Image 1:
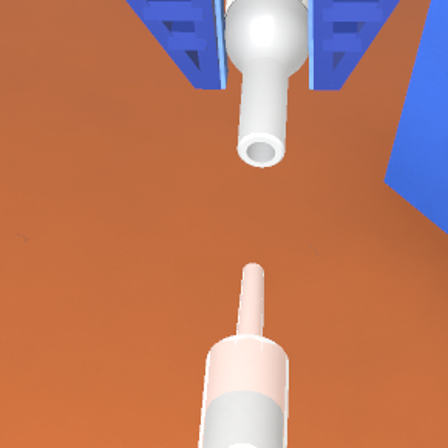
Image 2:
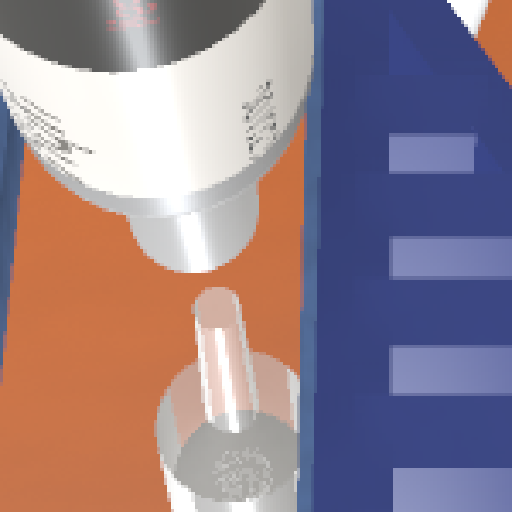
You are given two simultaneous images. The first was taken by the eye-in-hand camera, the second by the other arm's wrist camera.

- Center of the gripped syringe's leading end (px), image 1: (253,271)
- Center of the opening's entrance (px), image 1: (260,152)
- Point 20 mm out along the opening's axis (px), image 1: (254,261)
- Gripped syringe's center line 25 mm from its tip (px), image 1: (245,406)
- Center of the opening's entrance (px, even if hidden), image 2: (194,209)
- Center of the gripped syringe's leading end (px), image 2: (216,308)
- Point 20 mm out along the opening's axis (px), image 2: (215,301)
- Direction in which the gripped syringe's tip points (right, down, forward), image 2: [-0.02, -0.63, -0.78]
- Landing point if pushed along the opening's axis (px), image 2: (193,209)
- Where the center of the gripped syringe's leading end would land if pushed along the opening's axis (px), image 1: (260,152)
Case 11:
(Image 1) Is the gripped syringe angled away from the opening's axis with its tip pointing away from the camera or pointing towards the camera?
Away
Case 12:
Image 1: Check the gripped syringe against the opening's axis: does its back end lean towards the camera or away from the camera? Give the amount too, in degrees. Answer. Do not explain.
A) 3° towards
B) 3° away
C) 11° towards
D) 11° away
C
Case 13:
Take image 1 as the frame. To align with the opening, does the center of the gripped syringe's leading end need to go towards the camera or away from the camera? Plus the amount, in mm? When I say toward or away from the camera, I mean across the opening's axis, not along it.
0 mm
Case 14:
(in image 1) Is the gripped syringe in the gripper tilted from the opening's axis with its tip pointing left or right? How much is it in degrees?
0°
